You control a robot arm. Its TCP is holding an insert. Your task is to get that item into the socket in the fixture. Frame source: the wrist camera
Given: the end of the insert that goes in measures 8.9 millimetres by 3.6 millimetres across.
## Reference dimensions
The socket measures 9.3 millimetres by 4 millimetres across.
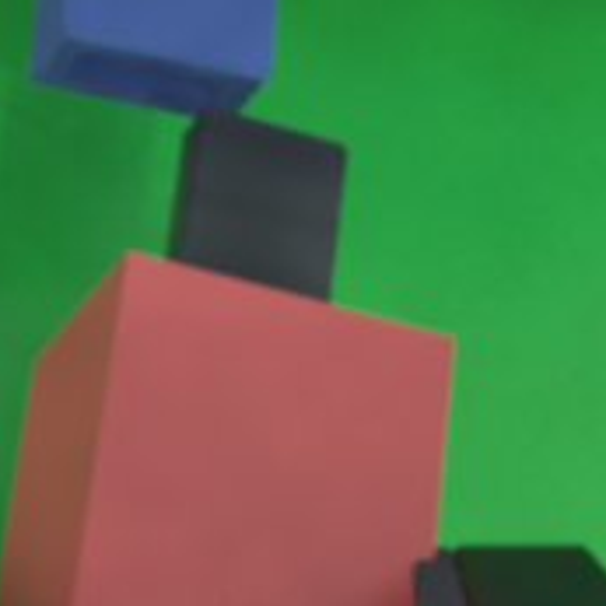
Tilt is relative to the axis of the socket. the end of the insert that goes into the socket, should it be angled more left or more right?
left
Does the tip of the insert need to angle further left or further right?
Further left
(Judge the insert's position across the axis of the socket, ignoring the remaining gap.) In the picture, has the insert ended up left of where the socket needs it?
No
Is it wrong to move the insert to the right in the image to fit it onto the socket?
Yes
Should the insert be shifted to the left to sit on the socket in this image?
Yes
